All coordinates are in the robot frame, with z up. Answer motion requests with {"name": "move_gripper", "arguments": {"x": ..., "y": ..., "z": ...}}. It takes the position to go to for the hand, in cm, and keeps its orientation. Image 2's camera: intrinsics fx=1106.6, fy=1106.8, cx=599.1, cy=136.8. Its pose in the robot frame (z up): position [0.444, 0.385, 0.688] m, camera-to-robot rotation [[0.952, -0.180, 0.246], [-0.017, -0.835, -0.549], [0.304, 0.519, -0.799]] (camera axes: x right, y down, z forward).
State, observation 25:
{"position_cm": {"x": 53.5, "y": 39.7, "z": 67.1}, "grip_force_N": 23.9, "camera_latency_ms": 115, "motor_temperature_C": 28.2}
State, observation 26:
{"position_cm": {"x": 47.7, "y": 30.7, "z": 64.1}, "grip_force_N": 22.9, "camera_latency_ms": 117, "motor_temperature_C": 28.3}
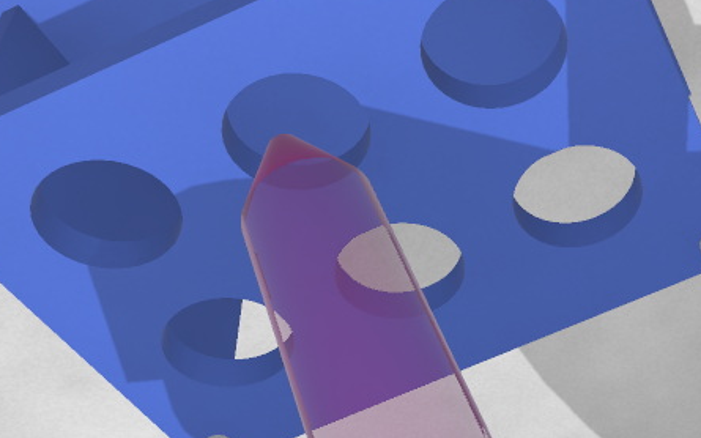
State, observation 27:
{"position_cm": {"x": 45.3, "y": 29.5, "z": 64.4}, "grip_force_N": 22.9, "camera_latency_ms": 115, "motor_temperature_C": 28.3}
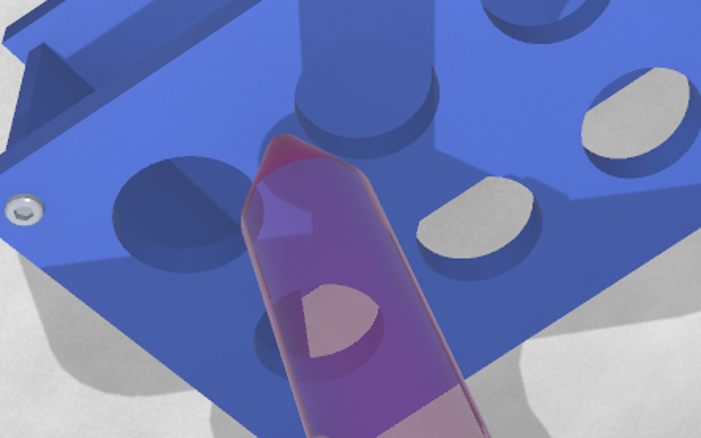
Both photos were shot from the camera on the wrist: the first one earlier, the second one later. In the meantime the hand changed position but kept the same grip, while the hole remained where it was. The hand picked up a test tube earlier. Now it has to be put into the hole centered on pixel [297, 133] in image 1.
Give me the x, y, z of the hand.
{"x": 45.3, "y": 29.5, "z": 64.4}
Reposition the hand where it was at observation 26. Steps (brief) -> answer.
Now at {"x": 45.3, "y": 29.5, "z": 64.4}
Move by {"x": 2.4, "y": 1.2, "z": -0.3}
x: 45.3 + 2.4 = 47.7
y: 29.5 + 1.2 = 30.7
z: 64.4 - 0.3 = 64.1
So: {"name": "move_gripper", "arguments": {"x": 47.7, "y": 30.7, "z": 64.1}}
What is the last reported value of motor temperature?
28.3 C
